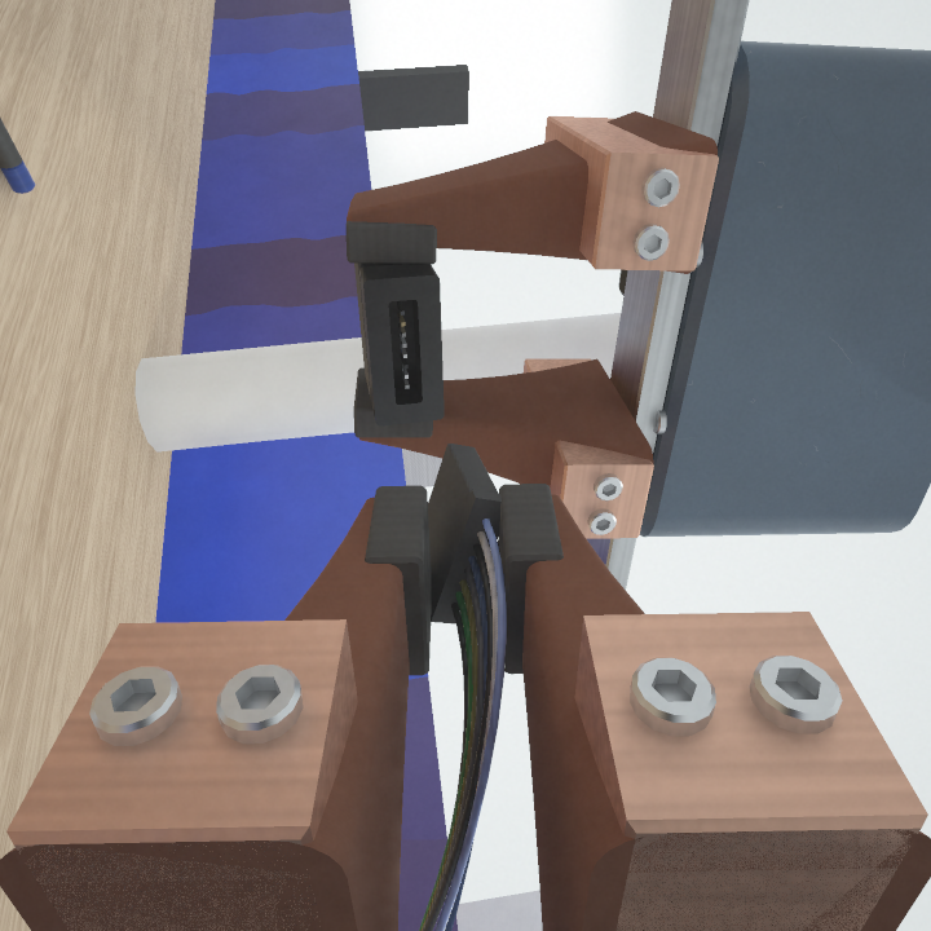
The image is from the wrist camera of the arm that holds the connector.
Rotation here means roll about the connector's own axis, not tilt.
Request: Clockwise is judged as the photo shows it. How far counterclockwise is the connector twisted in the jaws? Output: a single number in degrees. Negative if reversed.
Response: -18
